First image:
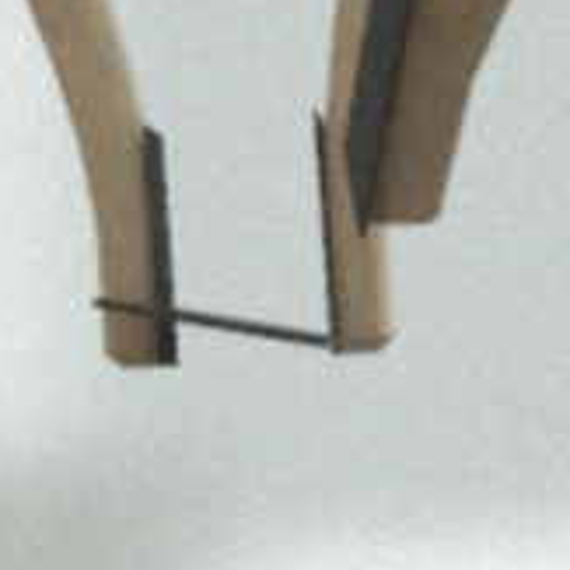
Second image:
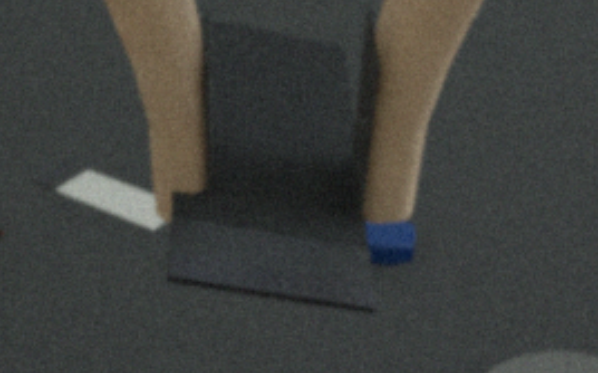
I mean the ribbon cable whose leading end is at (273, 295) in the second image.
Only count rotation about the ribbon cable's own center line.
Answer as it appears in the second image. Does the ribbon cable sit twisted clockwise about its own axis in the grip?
yes

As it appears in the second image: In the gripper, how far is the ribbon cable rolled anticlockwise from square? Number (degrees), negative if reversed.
-14
